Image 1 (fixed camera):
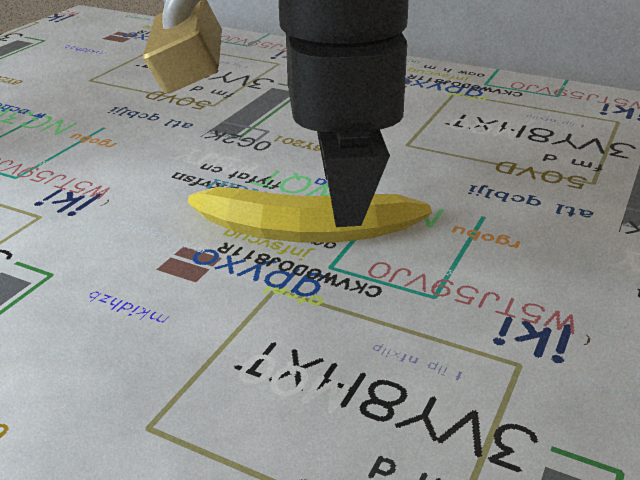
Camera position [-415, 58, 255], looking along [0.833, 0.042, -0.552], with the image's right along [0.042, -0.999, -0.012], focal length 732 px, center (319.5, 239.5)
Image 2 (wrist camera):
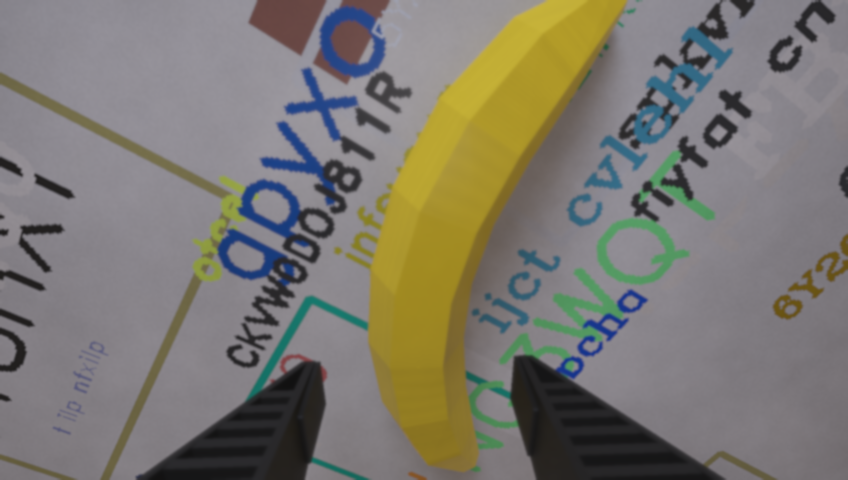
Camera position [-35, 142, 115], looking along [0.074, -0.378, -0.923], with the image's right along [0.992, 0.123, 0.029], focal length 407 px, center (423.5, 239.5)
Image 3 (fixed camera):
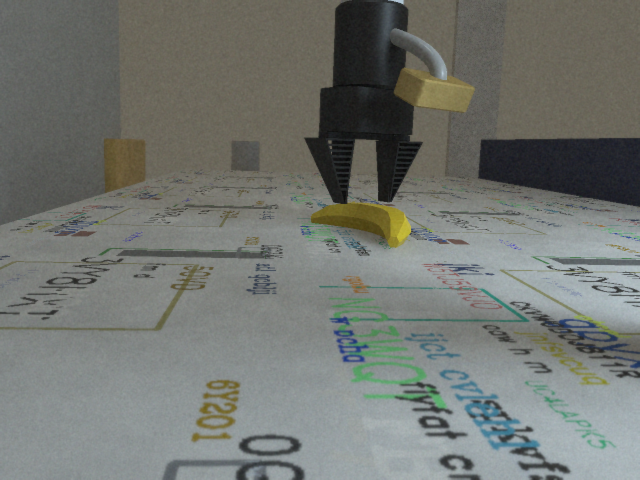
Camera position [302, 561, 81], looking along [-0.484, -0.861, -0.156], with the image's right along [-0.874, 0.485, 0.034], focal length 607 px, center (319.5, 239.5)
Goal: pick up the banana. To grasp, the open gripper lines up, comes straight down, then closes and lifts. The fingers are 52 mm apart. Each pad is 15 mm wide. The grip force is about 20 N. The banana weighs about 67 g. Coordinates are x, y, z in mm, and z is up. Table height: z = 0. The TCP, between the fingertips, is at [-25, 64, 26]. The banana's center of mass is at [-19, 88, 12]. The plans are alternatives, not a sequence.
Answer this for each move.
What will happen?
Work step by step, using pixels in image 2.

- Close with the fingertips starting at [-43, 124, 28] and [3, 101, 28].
Open fingertips: [364, 156] and [551, 273]
Their height above the table: 28 mm
Way in: clear.
Between the pads: nothing. They close 3 mm short of it.
Answer: The fingers miss it, and close on air.

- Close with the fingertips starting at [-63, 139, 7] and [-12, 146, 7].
Open fingertips: [296, 66] and [509, 63]
Their height above the table: 7 mm
Way in: a finger hits the banana at [524, 99].
Answer: A finger hits the banana on the way in.
